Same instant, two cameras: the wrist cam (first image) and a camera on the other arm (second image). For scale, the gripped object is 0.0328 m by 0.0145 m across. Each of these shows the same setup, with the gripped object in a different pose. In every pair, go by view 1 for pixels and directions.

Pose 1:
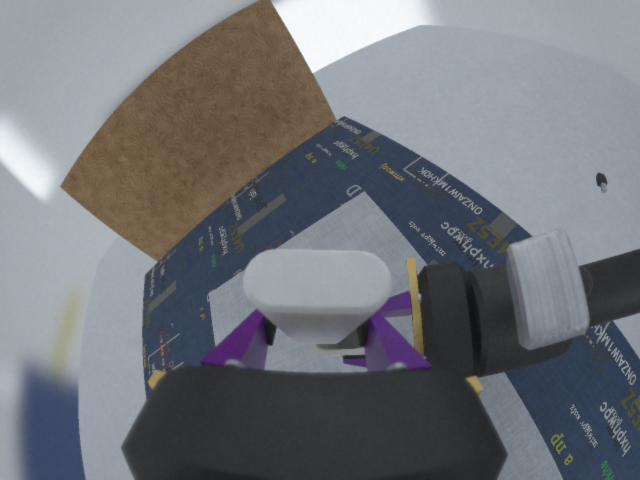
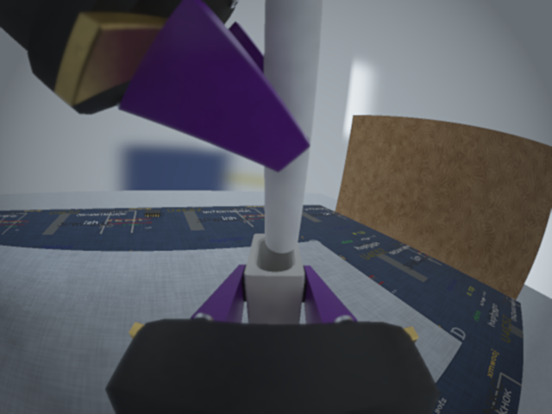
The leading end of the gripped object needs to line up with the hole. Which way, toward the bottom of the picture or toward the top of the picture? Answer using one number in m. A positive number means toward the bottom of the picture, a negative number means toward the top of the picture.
0.000
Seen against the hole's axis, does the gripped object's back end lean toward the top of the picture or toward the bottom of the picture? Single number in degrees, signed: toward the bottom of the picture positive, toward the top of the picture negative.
-6
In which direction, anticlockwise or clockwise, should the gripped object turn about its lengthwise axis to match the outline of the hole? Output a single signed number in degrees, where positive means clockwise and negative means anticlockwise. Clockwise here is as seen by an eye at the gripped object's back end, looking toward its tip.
0
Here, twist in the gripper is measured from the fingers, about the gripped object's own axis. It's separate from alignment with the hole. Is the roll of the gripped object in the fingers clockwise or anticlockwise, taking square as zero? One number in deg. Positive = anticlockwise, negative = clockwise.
0
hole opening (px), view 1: (339, 337)
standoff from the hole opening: 0.007 m

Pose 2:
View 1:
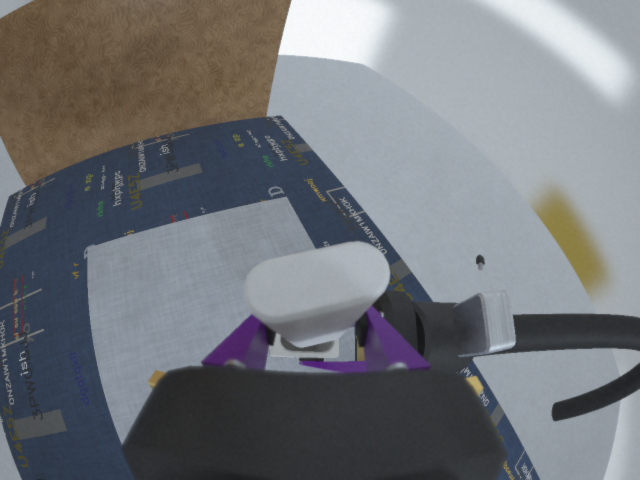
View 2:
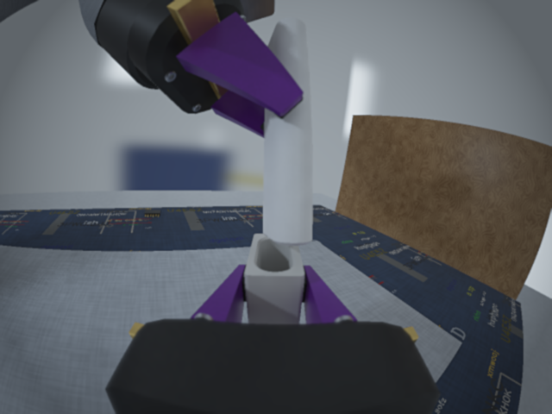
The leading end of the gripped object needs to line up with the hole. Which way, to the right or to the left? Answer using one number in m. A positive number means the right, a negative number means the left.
-0.004
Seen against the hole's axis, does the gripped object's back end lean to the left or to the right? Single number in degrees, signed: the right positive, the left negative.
-14
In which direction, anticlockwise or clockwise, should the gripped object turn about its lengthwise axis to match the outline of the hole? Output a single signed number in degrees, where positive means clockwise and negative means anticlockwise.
15
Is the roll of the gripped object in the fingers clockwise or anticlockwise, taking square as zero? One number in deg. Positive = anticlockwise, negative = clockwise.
15
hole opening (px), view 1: (307, 339)
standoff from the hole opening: 0.008 m
